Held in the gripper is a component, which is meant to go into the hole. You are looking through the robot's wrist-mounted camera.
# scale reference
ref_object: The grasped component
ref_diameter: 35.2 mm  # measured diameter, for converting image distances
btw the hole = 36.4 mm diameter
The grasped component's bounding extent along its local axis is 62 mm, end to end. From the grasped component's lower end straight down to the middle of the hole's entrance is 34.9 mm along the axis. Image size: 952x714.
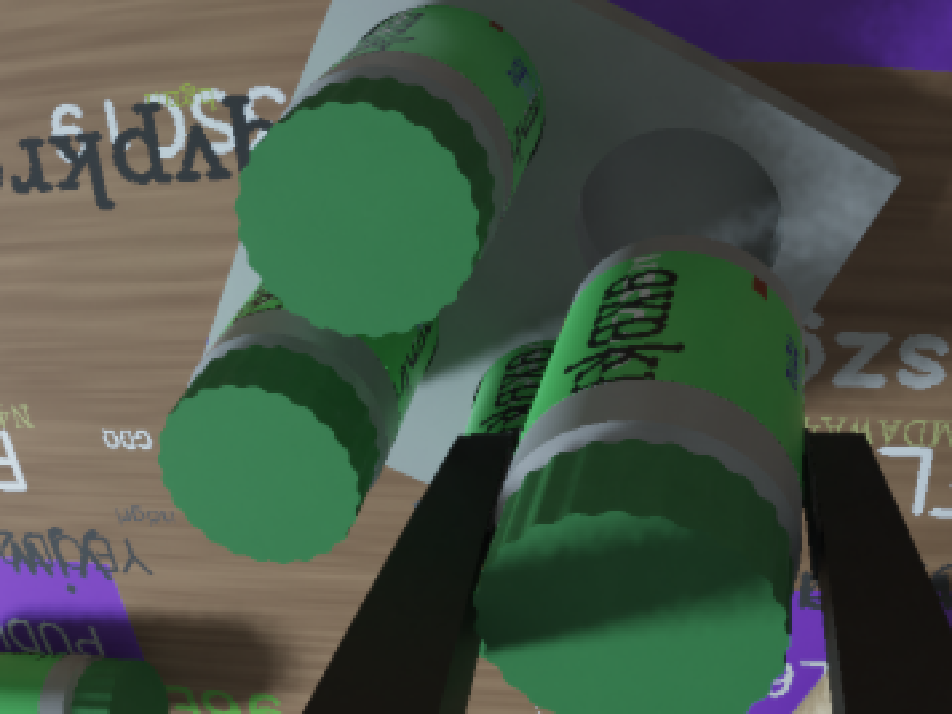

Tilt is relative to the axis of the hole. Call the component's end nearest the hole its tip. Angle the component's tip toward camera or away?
away
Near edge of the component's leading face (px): (691, 242)
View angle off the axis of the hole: 23°
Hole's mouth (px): (679, 226)
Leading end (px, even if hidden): (686, 336)

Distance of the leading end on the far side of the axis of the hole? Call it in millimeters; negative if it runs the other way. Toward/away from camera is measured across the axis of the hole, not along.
3

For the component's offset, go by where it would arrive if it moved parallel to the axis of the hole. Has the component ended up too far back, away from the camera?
Yes
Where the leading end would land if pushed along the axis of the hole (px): (690, 243)
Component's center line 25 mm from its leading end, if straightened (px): (683, 428)
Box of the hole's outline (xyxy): [575, 128, 782, 318]
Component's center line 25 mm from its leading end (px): (668, 432)
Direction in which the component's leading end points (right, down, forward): [0.10, -0.59, 0.80]
